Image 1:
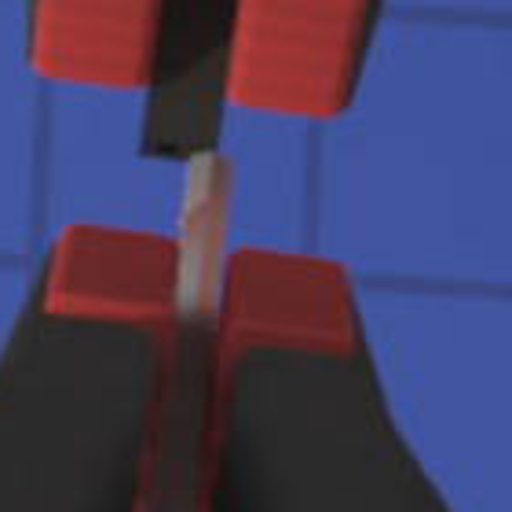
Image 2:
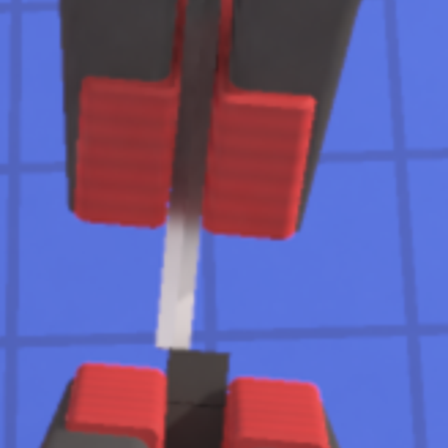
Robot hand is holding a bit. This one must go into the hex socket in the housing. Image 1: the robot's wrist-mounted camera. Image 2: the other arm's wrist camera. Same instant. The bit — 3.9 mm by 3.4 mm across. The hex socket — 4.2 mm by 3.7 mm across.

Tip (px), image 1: [210, 164]
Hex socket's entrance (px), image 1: [177, 150]
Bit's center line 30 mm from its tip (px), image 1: [173, 482]
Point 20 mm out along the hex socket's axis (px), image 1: [143, 395]
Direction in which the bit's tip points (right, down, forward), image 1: [0.11, -0.82, 0.56]
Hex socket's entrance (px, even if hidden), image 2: [197, 360]
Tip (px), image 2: [172, 349]
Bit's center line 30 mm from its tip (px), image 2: [199, 50]
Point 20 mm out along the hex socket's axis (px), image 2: [212, 181]
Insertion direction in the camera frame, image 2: [-0.09, 0.97, -0.22]
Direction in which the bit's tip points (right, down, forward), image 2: [-0.08, 0.98, 0.20]
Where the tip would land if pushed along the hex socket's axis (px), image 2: [171, 357]
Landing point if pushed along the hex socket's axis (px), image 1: [211, 154]
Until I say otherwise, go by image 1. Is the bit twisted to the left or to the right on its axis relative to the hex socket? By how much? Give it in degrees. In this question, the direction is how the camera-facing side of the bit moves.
Unclear from this view: somewhere between 28.0 degrees left and 8.0 degrees right. I'd look again from closer, or from another side.
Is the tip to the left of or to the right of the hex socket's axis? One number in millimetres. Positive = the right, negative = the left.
+2.7
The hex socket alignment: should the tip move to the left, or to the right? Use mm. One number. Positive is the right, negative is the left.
-2.7
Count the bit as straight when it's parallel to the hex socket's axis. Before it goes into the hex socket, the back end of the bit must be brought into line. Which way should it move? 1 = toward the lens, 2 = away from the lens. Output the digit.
2
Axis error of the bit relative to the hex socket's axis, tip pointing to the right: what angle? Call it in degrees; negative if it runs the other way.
-0.9
